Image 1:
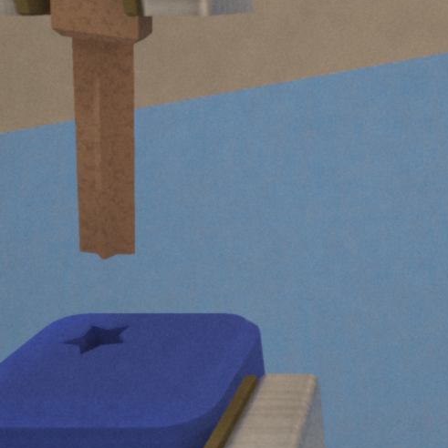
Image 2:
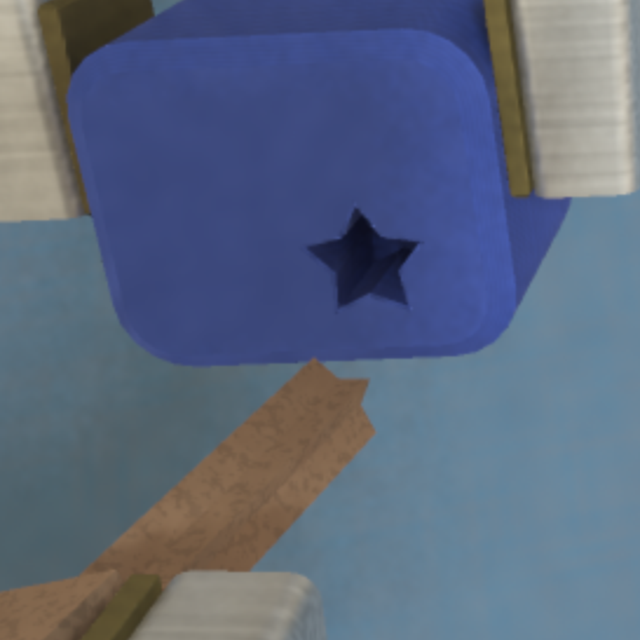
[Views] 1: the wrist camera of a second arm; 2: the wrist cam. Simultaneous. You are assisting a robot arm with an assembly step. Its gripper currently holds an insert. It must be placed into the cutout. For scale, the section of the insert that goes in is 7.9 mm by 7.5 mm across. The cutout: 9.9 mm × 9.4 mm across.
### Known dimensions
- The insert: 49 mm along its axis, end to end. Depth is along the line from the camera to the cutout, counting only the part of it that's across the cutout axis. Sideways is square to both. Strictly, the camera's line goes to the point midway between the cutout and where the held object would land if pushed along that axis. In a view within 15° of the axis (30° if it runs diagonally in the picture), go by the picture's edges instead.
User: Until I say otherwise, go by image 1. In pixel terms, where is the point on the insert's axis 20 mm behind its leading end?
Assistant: (107, 127)
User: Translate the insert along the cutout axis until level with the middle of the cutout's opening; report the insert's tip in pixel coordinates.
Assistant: (122, 314)
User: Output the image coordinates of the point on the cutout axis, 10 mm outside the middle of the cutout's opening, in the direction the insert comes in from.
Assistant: (85, 278)
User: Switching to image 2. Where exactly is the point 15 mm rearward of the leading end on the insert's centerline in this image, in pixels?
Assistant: (240, 496)
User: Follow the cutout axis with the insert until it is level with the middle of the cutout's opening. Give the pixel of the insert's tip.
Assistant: (375, 341)
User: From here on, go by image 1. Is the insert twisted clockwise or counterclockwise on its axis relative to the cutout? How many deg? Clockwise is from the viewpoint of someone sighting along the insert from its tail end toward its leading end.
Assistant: 14° counterclockwise
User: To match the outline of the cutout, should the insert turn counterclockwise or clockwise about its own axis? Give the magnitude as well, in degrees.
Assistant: 14° clockwise
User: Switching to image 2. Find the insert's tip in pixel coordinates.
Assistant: (334, 402)
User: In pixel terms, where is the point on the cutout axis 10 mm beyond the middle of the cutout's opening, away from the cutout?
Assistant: (328, 310)
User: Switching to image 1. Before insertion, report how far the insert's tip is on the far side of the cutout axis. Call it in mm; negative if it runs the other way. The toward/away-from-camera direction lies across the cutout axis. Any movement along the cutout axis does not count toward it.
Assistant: +6
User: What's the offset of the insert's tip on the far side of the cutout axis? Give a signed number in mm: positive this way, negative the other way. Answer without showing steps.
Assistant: +6
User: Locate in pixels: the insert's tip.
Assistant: (109, 249)
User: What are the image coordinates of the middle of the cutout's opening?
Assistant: (97, 336)
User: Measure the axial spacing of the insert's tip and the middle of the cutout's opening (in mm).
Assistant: 12
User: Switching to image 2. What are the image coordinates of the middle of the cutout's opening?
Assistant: (364, 263)
